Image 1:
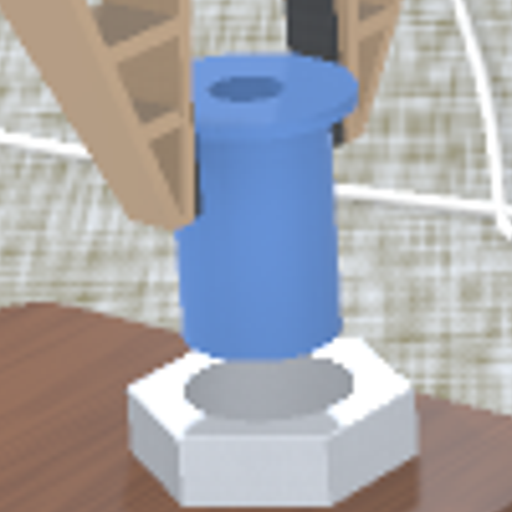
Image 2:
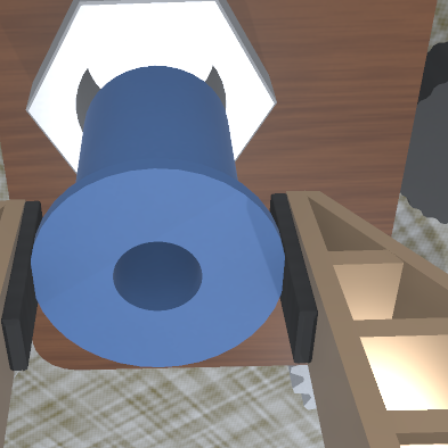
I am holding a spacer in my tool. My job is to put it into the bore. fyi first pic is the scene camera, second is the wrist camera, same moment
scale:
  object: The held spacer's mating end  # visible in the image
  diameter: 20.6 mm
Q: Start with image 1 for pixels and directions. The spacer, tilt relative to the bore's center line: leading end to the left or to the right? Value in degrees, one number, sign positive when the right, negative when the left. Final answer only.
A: 0
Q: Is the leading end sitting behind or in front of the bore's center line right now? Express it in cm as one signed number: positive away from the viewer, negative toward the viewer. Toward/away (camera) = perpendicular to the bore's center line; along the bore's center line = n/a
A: -0.05
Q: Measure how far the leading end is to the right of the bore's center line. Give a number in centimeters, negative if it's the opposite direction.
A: -0.04
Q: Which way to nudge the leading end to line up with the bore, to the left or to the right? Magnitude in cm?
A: 0.04 cm right
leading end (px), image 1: (262, 330)
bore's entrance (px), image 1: (269, 386)
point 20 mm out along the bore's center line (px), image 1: (259, 242)
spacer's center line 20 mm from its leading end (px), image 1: (252, 184)
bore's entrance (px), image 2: (150, 107)
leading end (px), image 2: (156, 133)
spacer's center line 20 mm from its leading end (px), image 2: (156, 212)
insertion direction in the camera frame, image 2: [0.00, -0.60, 0.80]
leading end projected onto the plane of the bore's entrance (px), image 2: (155, 107)
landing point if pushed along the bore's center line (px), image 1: (266, 387)
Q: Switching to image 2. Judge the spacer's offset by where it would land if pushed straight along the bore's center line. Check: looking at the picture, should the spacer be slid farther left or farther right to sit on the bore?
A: Farther left
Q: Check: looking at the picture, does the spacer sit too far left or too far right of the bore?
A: Too far right
